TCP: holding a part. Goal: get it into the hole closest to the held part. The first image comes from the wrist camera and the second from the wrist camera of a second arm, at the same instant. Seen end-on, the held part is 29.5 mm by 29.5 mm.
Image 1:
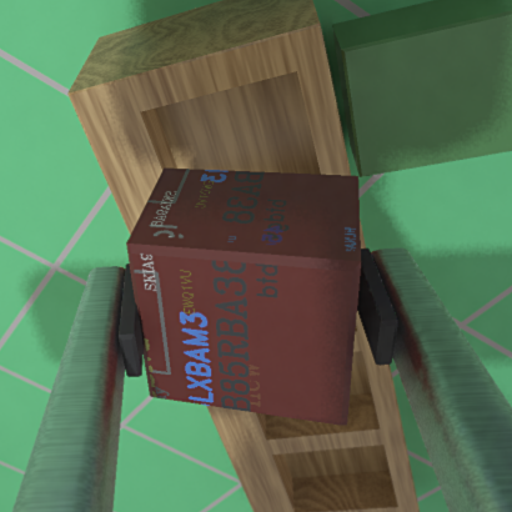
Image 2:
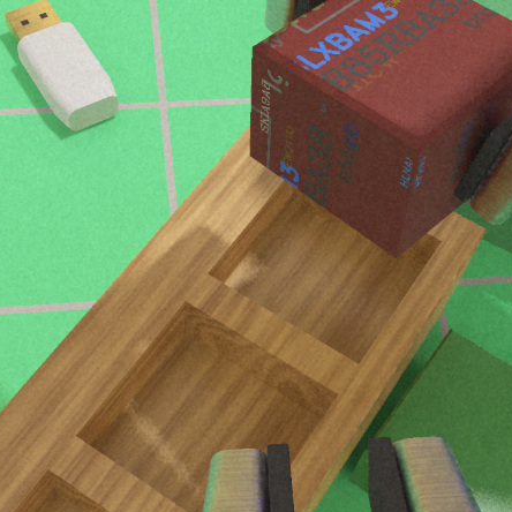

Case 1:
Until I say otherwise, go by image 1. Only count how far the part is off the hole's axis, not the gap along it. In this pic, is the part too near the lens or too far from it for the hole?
Too near
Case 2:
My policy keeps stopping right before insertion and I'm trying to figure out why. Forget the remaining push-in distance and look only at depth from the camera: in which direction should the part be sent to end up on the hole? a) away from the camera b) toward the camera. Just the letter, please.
a
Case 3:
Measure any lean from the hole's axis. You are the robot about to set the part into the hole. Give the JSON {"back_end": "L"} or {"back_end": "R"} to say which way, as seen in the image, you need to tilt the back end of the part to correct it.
{"back_end": "R"}
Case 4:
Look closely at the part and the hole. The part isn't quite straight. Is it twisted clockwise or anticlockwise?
clockwise
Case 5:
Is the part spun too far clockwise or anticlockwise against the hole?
clockwise
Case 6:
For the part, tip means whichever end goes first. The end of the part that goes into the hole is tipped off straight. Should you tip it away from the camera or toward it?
toward
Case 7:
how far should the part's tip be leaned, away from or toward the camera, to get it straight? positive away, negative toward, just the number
-2.1°
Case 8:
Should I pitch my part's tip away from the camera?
No.
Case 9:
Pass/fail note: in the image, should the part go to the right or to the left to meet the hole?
To the left
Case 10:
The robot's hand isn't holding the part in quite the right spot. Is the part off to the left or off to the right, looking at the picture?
It's off to the right.
